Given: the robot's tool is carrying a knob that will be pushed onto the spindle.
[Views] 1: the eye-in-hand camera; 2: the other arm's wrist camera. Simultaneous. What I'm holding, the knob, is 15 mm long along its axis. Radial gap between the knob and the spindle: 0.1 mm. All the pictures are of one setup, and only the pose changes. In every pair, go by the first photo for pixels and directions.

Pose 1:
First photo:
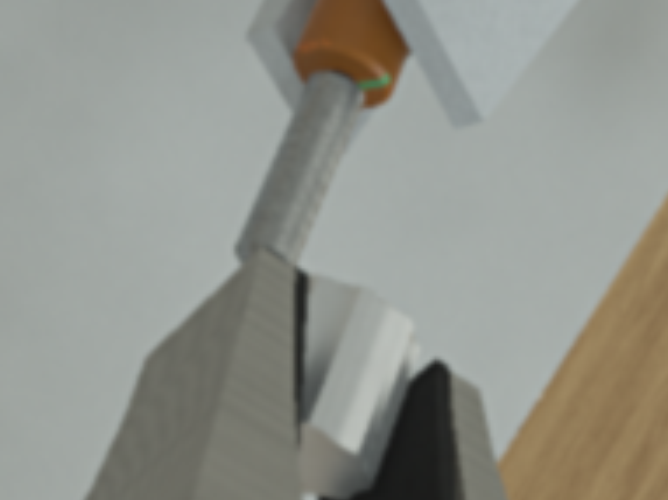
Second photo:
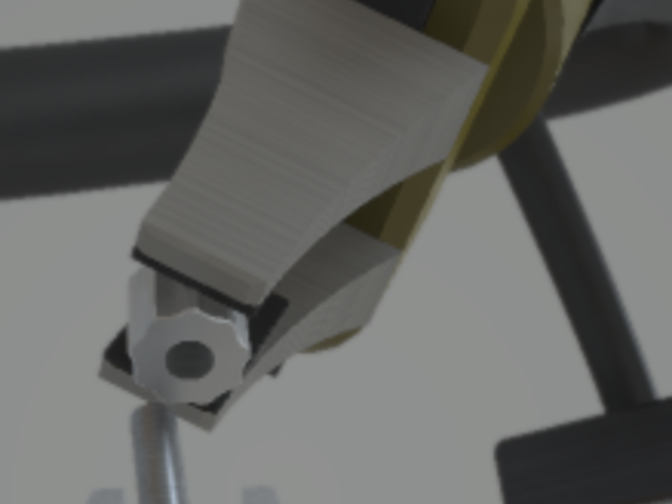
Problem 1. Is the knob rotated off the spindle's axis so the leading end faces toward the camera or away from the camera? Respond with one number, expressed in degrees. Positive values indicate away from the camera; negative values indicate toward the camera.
5

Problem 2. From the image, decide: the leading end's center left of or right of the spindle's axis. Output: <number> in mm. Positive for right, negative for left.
9

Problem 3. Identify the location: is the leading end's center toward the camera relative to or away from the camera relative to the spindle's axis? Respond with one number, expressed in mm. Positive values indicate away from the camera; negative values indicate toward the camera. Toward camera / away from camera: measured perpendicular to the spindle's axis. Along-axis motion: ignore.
1
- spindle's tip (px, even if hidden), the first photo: [258, 272]
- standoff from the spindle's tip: 1 mm

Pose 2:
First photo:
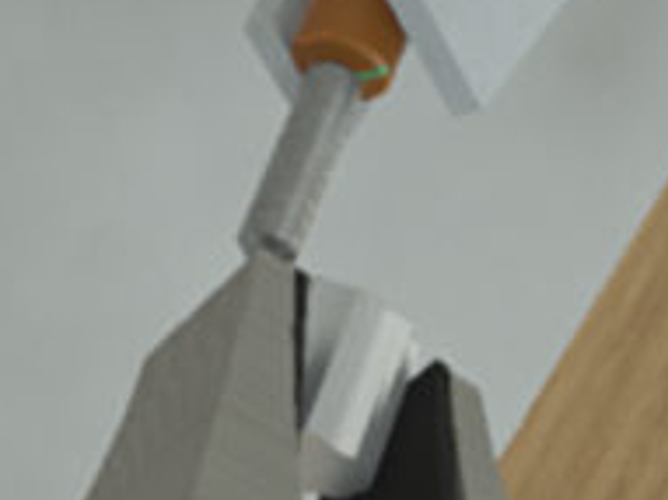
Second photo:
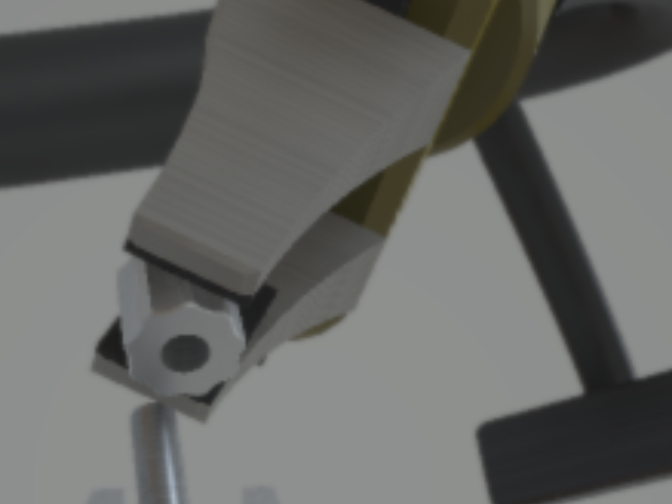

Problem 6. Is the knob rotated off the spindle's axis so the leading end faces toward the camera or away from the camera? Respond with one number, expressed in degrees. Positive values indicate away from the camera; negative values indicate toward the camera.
0

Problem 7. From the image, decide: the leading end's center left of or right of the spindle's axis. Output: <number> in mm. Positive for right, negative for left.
9

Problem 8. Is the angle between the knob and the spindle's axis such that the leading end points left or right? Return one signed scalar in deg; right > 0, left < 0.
1

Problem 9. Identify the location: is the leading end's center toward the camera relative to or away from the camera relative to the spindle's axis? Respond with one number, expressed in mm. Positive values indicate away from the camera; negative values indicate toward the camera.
2
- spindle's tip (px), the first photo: [261, 260]
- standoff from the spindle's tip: 2 mm

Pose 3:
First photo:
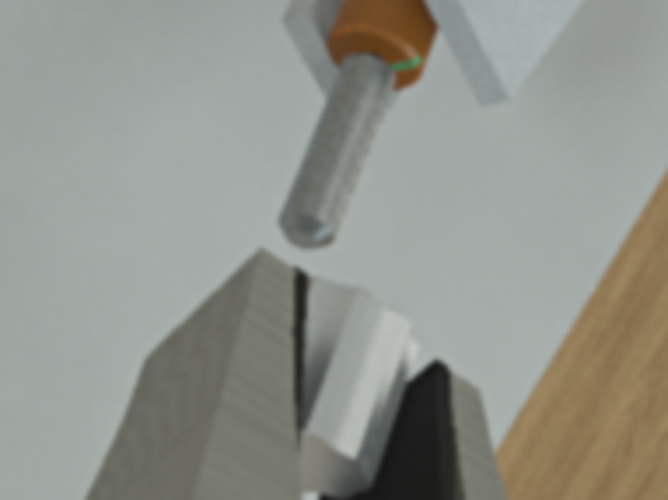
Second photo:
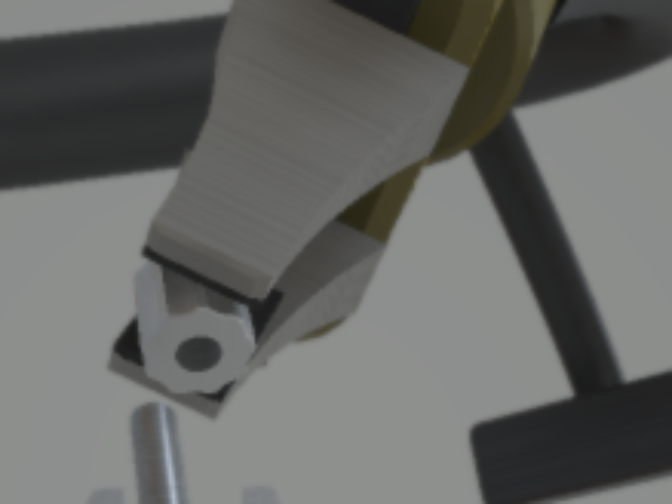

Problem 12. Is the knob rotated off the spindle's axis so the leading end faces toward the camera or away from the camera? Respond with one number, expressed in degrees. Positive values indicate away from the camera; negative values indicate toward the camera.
0

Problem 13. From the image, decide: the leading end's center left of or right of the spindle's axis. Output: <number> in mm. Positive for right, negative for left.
6

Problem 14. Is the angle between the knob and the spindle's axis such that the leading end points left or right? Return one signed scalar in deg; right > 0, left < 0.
0

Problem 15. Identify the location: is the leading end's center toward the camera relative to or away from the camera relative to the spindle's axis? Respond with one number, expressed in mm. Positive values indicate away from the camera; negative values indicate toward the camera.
-4
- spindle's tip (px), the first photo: [301, 241]
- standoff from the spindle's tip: 8 mm
